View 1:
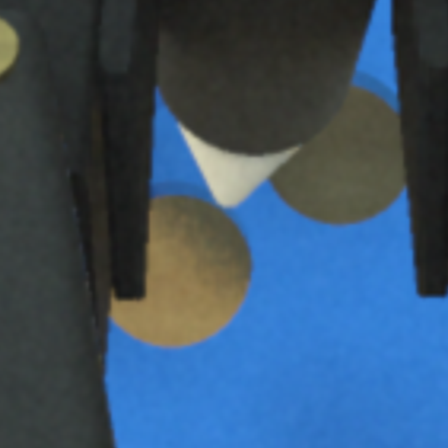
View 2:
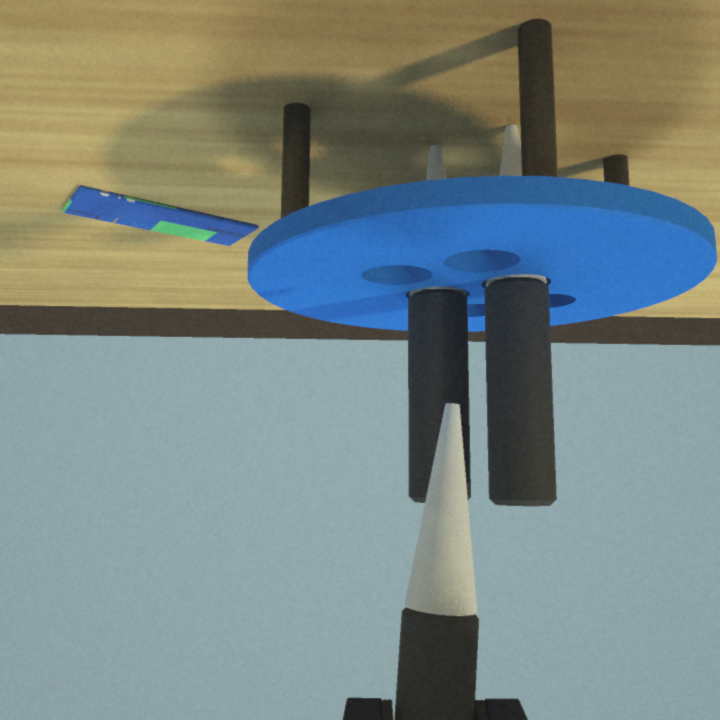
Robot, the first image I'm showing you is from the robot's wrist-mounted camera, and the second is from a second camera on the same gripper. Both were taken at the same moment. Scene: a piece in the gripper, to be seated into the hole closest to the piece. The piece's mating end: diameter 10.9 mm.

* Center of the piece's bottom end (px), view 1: [229, 190]
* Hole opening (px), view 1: [172, 262]
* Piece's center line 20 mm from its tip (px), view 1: [242, 110]
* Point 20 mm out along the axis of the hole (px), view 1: [156, 197]
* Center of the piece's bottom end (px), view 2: [452, 404]
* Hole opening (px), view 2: [481, 261]
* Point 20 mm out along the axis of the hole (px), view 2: [484, 382]
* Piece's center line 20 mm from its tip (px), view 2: [444, 534]
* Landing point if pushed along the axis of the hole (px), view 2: [450, 260]
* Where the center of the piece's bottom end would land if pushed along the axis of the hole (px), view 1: [239, 268]
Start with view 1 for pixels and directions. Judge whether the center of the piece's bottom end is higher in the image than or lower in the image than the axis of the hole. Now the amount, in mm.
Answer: 0.5 mm lower
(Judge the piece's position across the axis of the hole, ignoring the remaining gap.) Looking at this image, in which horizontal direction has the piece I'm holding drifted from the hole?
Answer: To the right.
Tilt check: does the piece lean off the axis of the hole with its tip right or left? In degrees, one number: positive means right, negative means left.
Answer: -4.3
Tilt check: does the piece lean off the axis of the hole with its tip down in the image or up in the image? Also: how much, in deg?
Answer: 0.7 degrees up
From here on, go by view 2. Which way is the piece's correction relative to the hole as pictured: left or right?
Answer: Right
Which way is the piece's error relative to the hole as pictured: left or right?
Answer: Left
